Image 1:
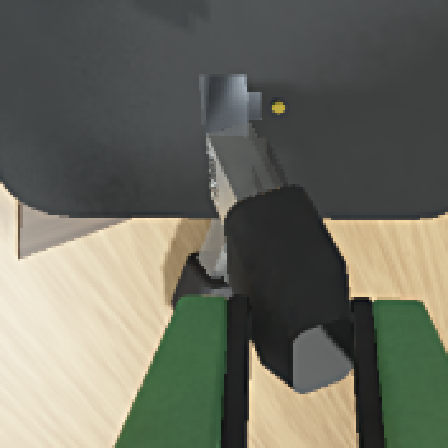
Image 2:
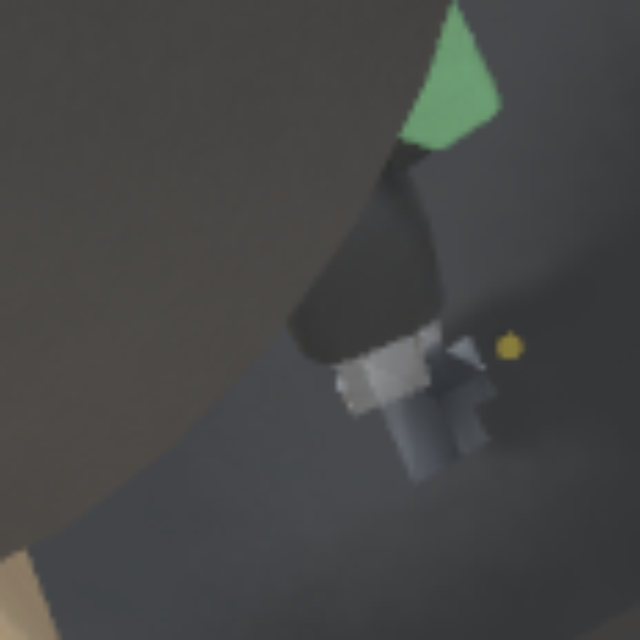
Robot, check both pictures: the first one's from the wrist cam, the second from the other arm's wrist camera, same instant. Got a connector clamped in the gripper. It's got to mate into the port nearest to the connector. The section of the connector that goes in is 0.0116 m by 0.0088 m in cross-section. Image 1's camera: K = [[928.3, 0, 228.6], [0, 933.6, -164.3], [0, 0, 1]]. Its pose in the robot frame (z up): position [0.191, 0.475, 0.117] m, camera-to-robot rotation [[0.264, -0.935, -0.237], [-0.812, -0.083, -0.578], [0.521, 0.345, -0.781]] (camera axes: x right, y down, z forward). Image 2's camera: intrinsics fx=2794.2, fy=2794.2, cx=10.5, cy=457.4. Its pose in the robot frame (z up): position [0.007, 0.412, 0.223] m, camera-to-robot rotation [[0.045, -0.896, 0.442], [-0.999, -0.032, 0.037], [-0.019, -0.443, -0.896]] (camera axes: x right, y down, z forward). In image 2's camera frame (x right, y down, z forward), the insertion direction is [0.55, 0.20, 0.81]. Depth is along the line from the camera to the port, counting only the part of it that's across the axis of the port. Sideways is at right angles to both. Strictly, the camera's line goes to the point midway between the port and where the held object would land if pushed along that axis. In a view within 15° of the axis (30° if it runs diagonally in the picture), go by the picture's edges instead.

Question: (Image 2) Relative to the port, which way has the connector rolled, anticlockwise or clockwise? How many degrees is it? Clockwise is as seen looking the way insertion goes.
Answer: 0°
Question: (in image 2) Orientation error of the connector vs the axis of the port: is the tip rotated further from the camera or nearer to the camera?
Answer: Further
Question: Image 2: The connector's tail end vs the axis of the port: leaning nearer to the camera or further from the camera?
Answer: Nearer
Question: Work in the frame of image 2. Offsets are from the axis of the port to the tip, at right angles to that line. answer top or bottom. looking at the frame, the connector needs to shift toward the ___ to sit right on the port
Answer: bottom
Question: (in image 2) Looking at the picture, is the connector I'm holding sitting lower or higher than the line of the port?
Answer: higher
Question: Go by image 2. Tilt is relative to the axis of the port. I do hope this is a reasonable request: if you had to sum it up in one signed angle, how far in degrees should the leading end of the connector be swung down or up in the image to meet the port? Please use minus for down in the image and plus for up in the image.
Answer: +18°
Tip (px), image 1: x=229, y=157
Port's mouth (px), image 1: x=224, y=106
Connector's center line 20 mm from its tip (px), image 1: x=280, y=265
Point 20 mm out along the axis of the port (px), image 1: x=216, y=206
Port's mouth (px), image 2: x=423, y=400
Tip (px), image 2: x=365, y=340
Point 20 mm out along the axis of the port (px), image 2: x=311, y=344
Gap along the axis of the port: 12.4 mm
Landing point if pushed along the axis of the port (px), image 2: x=432, y=375
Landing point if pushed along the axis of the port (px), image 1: x=234, y=99
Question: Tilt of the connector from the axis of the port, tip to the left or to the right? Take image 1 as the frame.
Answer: Left
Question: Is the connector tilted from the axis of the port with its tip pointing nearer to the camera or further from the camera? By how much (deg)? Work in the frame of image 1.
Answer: 3° further
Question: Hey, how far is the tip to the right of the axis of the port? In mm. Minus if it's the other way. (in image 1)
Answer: +1.4
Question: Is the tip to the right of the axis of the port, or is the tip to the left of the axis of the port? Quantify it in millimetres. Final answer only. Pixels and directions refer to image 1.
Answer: 1.4 mm right
